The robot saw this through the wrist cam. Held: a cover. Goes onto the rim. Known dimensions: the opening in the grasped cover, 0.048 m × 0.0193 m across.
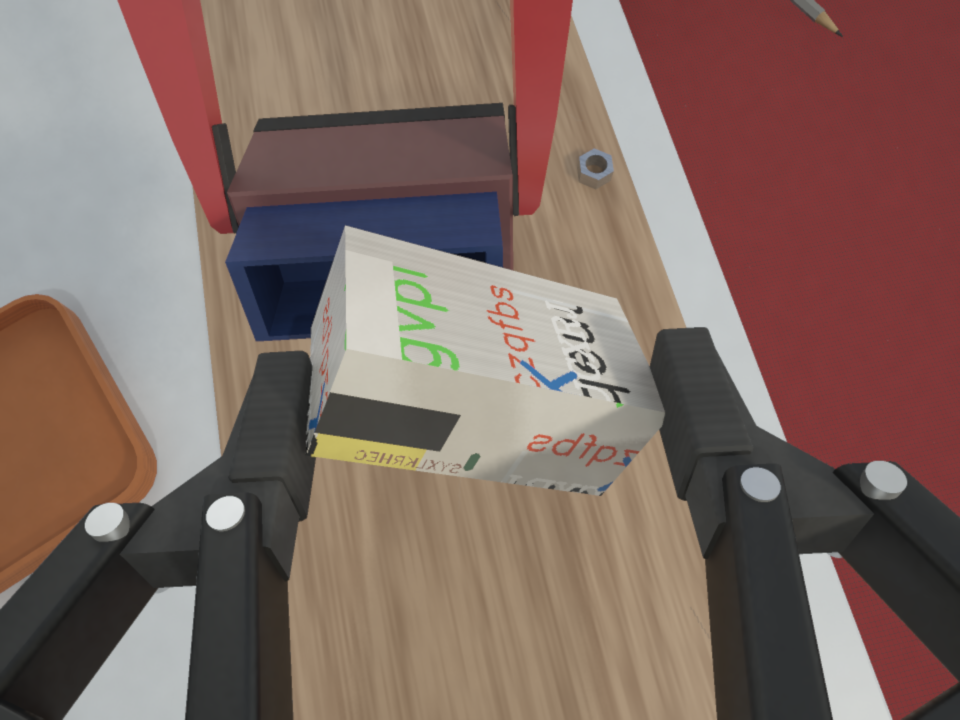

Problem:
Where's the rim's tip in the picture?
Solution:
(372, 296)
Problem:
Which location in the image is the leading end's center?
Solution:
(467, 311)
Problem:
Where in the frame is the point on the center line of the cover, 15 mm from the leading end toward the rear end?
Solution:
(480, 370)
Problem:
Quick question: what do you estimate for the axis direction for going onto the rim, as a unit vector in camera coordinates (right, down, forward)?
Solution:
[-0.03, -0.70, 0.71]
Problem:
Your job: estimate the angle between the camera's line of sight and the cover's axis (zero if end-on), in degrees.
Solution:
40 degrees
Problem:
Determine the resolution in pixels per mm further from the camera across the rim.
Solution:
4.3
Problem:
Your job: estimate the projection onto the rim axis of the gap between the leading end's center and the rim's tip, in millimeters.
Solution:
3.6 mm
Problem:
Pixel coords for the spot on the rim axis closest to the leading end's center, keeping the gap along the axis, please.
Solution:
(370, 309)
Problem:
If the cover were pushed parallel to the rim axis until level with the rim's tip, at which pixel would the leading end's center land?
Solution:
(467, 298)
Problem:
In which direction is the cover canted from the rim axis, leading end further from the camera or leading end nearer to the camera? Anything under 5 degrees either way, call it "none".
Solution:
none
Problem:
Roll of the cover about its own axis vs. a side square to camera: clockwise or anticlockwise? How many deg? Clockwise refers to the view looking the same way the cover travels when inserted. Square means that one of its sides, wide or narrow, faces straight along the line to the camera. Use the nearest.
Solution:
Clockwise, 32 degrees
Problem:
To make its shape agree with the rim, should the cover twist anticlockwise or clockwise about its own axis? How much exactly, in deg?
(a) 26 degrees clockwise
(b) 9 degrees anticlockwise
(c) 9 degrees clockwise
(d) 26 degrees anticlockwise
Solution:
d
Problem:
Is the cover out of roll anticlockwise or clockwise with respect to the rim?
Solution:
Clockwise
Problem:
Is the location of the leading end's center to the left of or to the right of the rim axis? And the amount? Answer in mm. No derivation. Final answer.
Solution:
Right, 17.1 mm
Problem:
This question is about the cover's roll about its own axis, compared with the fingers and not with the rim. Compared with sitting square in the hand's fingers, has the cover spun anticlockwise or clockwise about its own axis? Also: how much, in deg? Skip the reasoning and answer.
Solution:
Clockwise, 26 degrees
